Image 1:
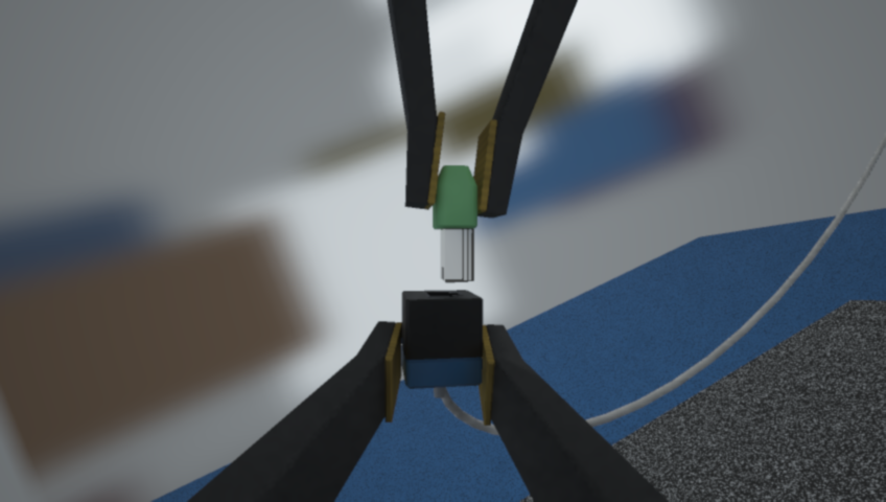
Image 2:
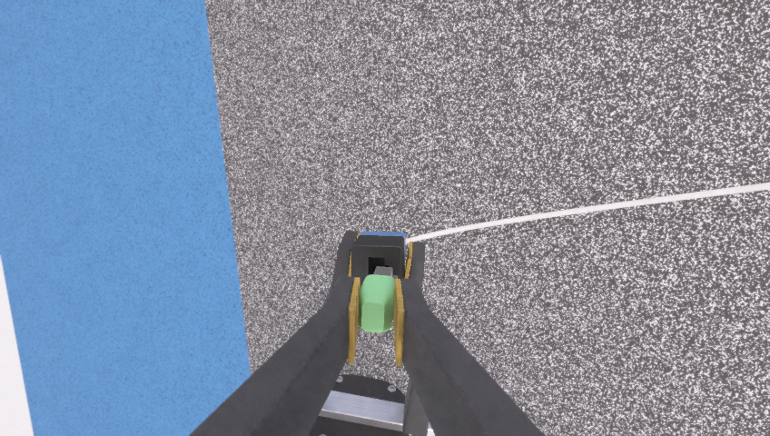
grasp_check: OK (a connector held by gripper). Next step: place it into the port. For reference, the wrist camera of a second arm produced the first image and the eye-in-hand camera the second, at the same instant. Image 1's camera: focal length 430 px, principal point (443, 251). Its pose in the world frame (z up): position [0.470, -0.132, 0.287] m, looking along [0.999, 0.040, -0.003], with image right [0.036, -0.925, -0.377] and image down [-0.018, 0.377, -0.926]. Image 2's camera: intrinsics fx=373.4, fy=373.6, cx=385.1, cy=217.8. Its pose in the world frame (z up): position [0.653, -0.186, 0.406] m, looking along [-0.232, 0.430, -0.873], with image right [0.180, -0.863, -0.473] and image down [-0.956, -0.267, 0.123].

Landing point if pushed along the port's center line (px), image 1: (454, 294)
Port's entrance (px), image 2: (376, 270)
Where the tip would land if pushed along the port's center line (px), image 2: (385, 276)
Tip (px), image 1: (454, 280)
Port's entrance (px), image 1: (439, 294)
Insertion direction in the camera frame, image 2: [0.11, -0.22, 0.97]
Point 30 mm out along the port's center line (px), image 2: (364, 302)

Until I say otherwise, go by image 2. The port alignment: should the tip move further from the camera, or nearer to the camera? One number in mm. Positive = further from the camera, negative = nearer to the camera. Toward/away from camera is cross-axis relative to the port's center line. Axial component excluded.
-0.9

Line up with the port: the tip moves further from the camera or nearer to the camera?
Nearer
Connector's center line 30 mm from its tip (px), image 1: (454, 176)
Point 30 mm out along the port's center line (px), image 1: (439, 191)
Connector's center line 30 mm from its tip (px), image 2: (373, 314)
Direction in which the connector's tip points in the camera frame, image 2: [0.11, -0.22, 0.97]
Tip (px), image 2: (384, 280)
